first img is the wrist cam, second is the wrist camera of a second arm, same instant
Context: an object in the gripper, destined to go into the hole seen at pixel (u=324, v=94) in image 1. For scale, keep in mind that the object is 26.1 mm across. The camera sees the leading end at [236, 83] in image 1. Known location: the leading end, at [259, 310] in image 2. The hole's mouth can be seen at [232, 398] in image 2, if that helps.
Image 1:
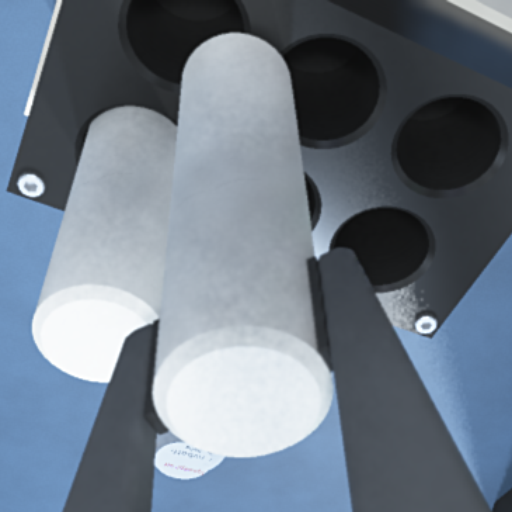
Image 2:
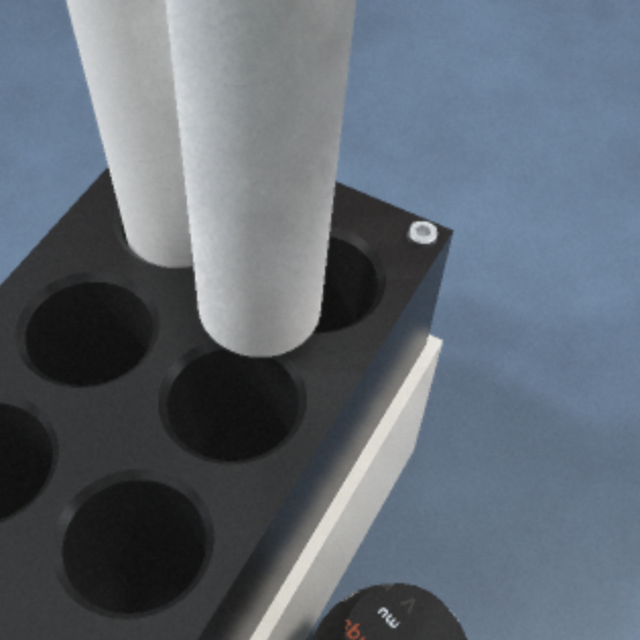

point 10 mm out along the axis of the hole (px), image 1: [327, 113]
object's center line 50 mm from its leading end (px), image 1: [239, 190]
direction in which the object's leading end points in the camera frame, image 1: [-0.08, -0.64, 0.76]
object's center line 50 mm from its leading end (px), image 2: [260, 125]
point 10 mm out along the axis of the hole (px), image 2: [229, 371]
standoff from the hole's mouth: 1.7 mm
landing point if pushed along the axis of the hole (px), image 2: [260, 315]
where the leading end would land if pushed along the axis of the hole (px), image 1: [236, 80]
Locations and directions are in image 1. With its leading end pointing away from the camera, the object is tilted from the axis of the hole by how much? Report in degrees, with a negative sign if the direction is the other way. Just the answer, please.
2.4
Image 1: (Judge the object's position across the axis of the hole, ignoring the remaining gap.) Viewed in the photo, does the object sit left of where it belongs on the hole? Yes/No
Yes
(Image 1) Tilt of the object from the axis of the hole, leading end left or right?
left
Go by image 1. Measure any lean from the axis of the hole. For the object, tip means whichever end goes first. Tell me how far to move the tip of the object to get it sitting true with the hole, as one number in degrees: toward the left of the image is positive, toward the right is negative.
-1.9°
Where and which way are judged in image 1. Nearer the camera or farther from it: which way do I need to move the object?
Farther from it.
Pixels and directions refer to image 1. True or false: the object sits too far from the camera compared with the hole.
False
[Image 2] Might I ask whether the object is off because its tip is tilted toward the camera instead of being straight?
No
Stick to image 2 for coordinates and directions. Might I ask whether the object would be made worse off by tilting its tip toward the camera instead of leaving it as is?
No
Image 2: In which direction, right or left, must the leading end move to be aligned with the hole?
left
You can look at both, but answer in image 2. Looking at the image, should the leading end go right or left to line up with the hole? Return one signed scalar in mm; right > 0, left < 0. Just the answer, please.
-7.3
